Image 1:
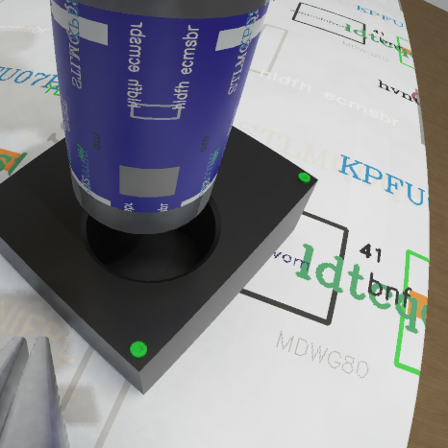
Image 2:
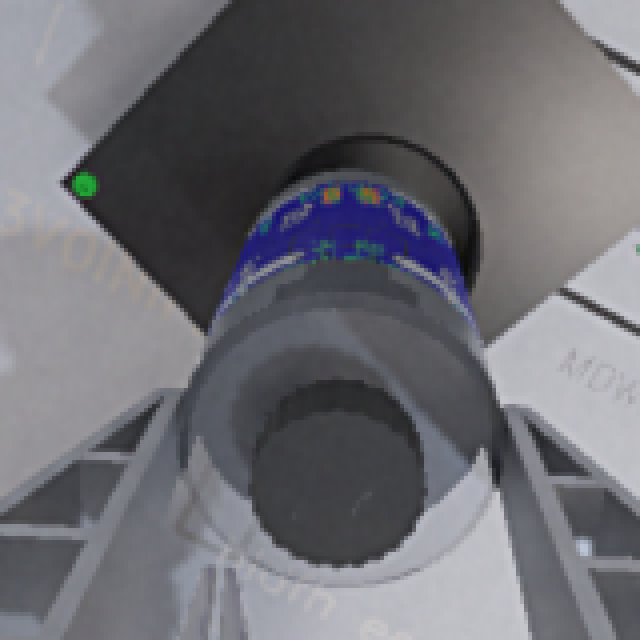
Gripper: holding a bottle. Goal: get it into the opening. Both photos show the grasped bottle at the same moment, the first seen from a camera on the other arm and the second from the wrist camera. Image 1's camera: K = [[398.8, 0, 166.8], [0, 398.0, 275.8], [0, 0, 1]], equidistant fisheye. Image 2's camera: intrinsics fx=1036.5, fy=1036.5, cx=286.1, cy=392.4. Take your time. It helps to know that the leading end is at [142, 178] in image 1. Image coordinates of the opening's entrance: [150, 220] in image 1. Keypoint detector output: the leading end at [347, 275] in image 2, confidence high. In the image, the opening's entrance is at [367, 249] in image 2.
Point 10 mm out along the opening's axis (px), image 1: [150, 205]
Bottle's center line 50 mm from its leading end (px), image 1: [152, 60]
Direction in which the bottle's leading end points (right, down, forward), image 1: [-0.10, 0.43, 0.90]
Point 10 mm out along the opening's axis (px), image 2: [364, 258]
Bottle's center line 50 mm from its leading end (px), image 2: [344, 349]
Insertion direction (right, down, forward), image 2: [0.14, -0.34, 0.93]
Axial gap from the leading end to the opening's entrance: 26.4 mm
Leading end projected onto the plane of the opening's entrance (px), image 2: [357, 251]
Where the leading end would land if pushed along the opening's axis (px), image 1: [144, 221]
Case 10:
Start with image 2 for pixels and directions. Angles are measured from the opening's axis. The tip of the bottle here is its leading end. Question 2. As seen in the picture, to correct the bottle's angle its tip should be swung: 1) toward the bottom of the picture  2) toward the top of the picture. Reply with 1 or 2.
1
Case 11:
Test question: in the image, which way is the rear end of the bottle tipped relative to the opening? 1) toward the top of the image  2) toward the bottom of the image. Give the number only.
2
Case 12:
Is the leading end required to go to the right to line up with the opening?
Yes
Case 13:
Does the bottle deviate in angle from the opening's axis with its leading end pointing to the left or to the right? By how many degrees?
Left, 4.3°
